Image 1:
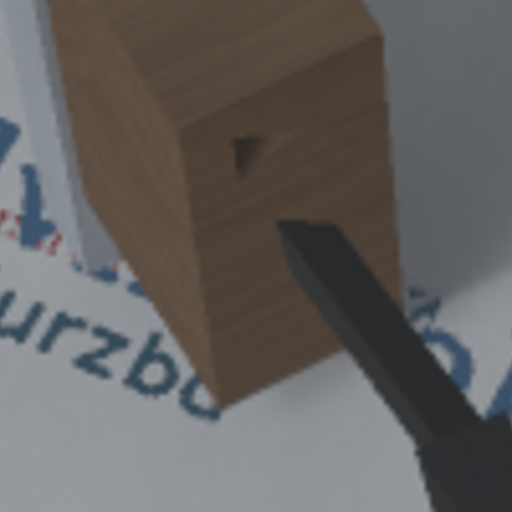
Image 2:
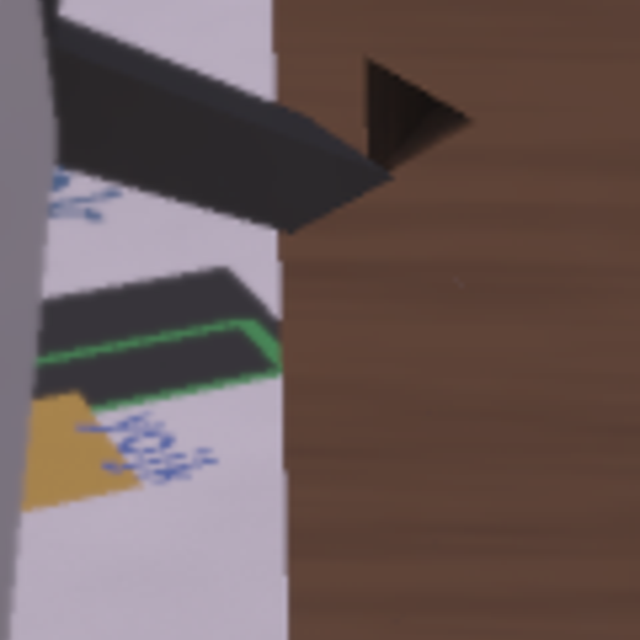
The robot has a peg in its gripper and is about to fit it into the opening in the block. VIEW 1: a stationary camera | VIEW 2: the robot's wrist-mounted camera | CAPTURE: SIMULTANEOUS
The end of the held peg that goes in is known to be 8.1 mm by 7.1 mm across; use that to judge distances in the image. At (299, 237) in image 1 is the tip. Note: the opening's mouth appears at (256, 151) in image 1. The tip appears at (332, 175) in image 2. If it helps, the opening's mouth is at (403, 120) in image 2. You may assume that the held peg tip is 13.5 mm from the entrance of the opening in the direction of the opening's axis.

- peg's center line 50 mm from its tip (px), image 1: (452, 445)
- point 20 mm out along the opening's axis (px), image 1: (336, 273)
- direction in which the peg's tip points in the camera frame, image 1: [-0.39, -0.60, 0.70]
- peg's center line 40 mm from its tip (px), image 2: (81, 86)
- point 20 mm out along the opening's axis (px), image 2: (324, 209)
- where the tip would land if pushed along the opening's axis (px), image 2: (385, 118)
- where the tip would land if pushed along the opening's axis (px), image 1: (245, 155)
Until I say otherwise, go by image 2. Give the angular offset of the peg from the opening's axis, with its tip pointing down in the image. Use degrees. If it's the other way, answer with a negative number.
+25
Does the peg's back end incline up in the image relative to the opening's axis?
yes
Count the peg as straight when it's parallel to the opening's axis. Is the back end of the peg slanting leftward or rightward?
It slants leftward.
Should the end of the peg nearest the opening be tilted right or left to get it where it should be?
left
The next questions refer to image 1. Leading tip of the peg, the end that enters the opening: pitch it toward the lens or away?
Toward the lens
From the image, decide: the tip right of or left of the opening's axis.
left
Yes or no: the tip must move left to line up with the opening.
no
